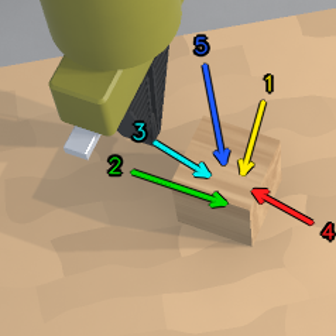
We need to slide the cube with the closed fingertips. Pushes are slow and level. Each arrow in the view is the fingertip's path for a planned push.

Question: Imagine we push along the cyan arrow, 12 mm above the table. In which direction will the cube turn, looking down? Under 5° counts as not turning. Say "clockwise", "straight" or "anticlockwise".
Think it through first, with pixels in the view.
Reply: The push goes from (155, 142) to (208, 175).
In the view, it goes mostly right.
The center of mass is at (228, 181). Projected to the push's height, it's at (228, 189).
The push's line passes through the center of mass.
Pushing right, through the center of mass, slides it with almost no turn.
Answer: straight
